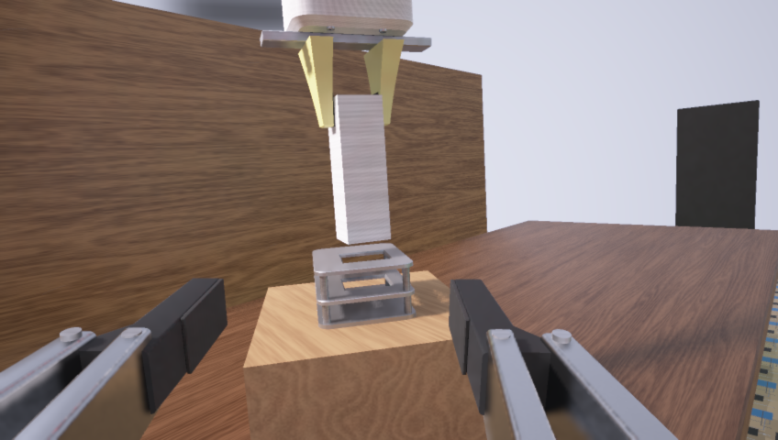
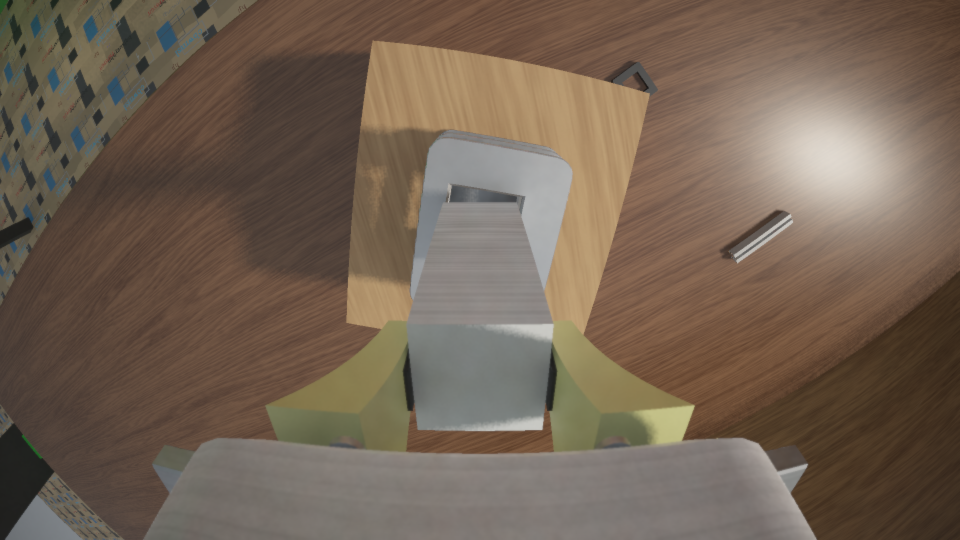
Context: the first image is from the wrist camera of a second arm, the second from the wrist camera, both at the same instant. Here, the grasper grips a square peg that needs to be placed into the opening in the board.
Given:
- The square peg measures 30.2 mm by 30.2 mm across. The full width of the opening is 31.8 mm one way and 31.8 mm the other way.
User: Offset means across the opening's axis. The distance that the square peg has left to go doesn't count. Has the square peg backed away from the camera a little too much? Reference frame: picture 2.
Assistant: Yes
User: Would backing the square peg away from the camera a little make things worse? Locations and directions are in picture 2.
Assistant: Yes
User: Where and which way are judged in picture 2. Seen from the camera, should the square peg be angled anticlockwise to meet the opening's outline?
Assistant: No
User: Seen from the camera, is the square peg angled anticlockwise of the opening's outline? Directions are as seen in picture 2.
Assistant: Yes
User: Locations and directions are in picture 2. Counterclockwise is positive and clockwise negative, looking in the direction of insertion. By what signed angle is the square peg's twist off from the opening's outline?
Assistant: +10°
